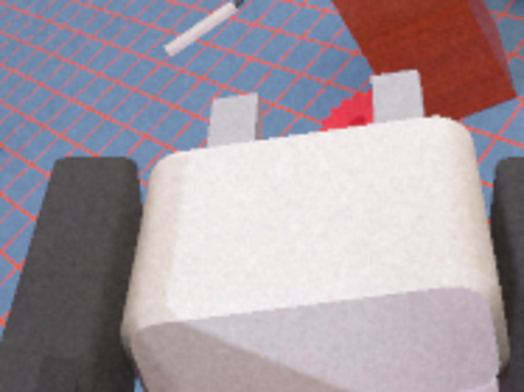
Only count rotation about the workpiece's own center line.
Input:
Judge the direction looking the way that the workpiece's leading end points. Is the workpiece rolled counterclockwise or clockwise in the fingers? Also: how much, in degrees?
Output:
Counterclockwise, 11°

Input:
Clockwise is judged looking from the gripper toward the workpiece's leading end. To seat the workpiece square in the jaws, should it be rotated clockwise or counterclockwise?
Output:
Clockwise

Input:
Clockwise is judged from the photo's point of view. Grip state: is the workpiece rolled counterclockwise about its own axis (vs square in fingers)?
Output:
Yes
